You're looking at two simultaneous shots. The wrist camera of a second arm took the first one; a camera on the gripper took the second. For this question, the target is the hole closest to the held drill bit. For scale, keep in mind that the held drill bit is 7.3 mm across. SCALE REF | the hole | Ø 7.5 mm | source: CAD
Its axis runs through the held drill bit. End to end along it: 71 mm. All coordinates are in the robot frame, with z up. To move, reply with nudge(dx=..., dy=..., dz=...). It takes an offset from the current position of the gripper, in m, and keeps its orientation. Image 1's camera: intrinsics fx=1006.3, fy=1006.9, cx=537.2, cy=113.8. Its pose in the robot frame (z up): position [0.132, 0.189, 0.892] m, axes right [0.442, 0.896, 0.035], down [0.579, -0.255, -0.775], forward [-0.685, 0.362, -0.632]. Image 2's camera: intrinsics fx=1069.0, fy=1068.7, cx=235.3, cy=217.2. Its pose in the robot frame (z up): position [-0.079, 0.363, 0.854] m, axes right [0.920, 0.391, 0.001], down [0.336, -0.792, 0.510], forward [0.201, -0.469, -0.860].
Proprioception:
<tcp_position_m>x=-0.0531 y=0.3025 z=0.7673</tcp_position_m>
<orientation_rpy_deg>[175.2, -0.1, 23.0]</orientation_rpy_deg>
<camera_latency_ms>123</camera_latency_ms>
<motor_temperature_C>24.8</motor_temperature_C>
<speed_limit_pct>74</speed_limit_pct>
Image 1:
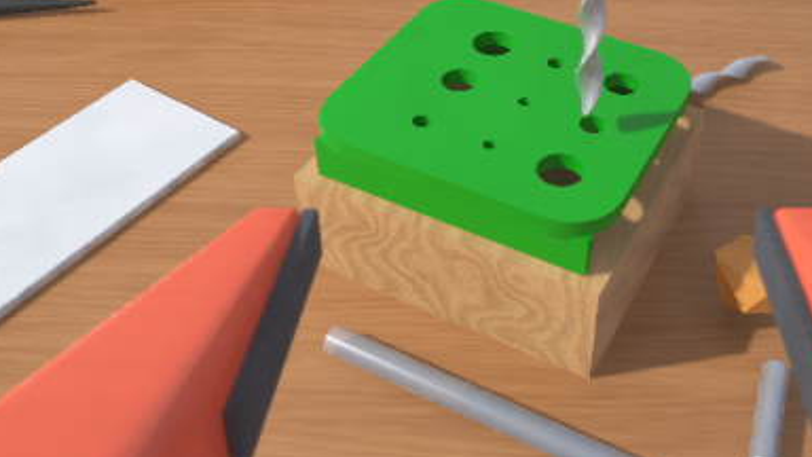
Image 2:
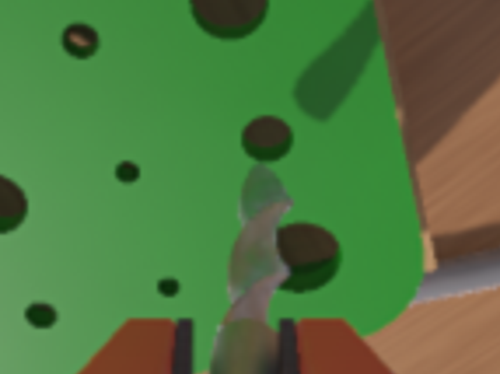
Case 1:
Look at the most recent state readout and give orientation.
[175.2, -0.1, 23.0]
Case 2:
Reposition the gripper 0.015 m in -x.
nudge(dx=-0.0150, dy=0.0000, dz=0.0000)
